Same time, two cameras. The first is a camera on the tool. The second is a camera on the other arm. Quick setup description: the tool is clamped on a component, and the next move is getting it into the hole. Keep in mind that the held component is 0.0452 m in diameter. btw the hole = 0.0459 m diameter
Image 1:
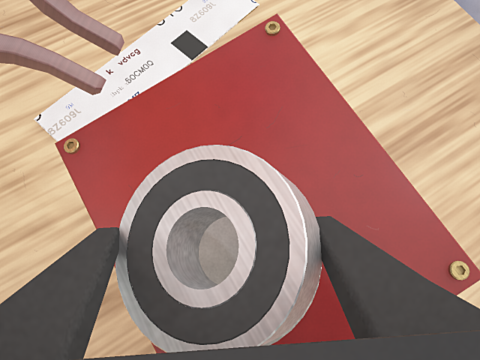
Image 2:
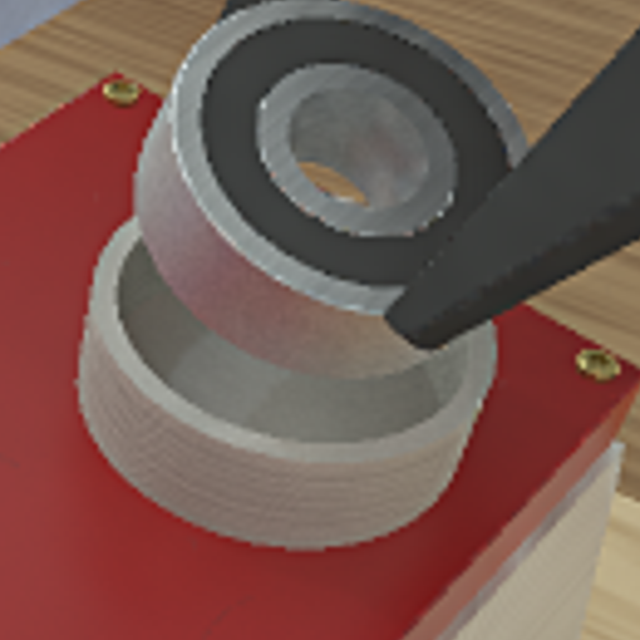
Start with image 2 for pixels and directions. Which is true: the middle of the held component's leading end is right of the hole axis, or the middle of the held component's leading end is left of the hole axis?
Left
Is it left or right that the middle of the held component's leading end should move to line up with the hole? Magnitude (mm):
1.1 mm right
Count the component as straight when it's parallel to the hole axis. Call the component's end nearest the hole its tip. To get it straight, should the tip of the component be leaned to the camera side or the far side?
Lean it 12° to the camera side.
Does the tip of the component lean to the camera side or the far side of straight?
It leans to the far side, by 12°.
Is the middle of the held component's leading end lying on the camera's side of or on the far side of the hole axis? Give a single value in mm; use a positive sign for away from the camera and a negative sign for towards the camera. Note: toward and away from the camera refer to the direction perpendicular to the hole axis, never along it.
2.2
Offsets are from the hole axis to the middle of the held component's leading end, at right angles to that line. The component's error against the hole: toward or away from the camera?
Away
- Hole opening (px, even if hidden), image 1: (227, 254)
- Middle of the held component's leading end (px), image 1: (229, 250)
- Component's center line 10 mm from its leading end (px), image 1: (211, 248)
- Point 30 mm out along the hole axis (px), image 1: (208, 241)
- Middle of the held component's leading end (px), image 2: (311, 218)
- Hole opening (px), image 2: (293, 311)
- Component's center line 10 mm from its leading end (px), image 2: (341, 171)
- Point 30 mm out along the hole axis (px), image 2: (347, 124)
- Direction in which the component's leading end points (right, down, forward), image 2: [-0.19, 0.47, 0.86]
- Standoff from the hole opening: 13.6 mm
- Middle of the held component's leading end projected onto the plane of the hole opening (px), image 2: (288, 298)
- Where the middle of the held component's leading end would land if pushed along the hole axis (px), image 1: (235, 255)
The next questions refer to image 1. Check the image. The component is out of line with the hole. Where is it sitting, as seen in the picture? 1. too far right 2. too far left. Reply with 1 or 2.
1
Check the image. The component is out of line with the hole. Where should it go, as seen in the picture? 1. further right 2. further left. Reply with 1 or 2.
2
